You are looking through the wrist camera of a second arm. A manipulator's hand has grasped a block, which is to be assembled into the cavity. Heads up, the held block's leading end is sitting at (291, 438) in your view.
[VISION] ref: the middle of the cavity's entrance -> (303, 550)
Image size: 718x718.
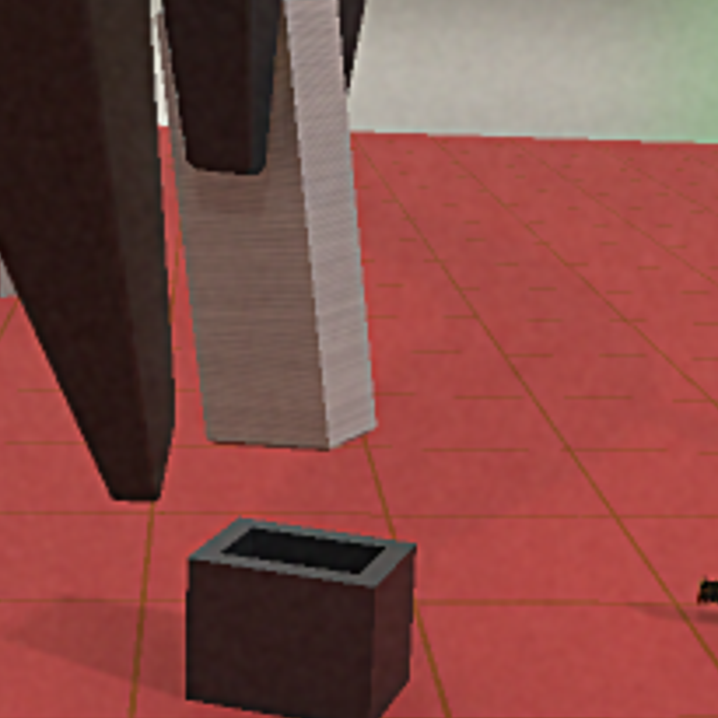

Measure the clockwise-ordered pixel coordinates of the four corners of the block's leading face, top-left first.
(215, 444), (257, 426), (368, 433), (328, 451)

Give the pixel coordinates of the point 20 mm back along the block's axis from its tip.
(278, 315)

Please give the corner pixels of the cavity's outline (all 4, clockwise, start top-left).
(219, 553), (251, 527), (386, 547), (359, 575)

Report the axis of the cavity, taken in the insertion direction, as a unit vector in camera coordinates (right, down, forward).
[-0.04, 0.95, 0.31]

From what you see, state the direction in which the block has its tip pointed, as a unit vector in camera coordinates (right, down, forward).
[0.09, 0.96, 0.27]

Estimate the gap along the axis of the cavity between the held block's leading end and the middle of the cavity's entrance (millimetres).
21.2

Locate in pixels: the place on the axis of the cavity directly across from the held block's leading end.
(307, 428)

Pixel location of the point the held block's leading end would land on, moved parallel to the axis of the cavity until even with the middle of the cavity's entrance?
(288, 562)

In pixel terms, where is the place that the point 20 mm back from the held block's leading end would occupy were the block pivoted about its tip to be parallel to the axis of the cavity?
(294, 315)

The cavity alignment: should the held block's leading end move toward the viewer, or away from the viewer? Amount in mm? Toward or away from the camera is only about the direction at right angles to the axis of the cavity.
6.1 mm away

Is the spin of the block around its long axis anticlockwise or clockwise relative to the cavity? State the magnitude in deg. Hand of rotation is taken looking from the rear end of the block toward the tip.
14.0° clockwise

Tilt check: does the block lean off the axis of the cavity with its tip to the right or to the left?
right

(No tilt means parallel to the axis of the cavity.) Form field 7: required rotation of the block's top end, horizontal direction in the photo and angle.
Right, 7.3°
